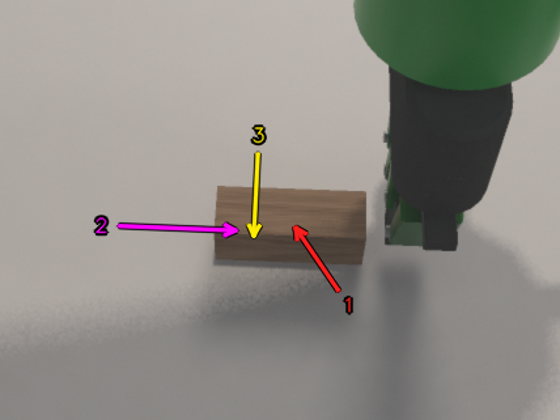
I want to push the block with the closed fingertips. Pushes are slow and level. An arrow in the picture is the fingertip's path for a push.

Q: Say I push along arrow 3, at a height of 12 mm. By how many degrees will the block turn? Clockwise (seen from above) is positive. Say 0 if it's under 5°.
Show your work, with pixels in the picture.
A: The push goes from (257, 153) to (253, 235).
In the picture, it goes mostly down.
The center of mass is at (289, 225).
The push's line passes left of the center of mass.
Pushing down, left of the center of mass, turns it counterclockwise.
Answer: -43
